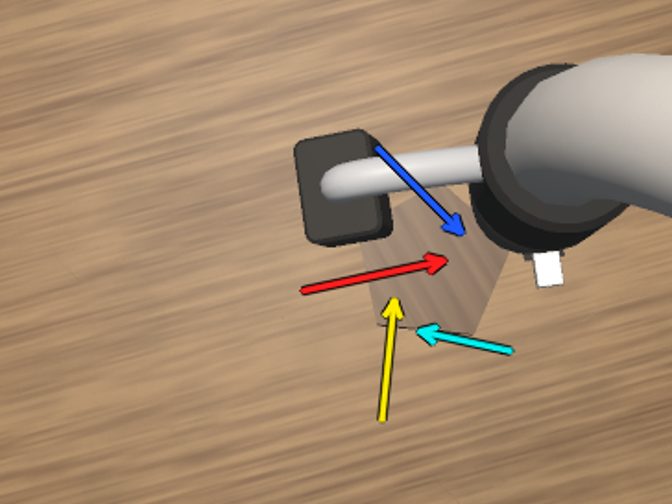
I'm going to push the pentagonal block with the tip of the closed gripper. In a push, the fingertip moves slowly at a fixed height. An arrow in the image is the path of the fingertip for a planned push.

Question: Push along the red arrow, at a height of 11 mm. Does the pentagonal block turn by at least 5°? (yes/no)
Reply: no
